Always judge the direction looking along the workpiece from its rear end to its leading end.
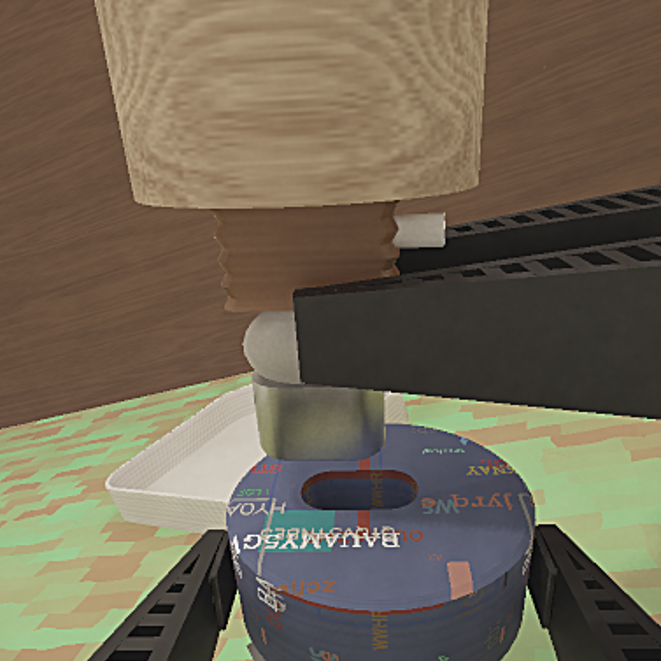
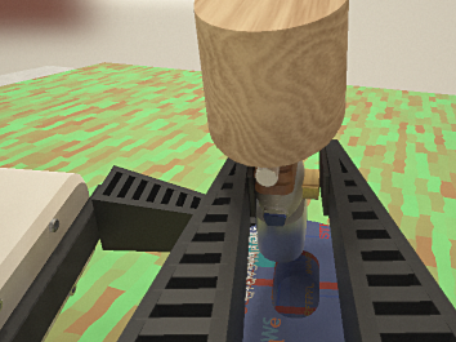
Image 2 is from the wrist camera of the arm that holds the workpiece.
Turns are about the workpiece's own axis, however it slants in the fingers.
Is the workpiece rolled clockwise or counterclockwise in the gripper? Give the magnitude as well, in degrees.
8 deg clockwise

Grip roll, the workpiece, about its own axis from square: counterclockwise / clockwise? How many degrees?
8 deg clockwise
